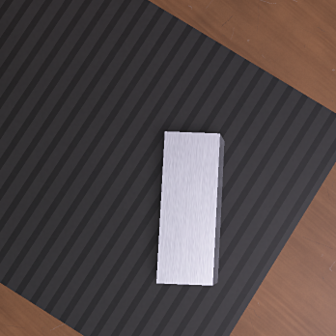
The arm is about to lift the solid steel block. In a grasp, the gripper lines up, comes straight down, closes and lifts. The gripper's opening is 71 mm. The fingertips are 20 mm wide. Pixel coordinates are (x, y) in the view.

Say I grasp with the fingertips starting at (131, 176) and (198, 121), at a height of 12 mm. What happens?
It slips out as the fingers close.
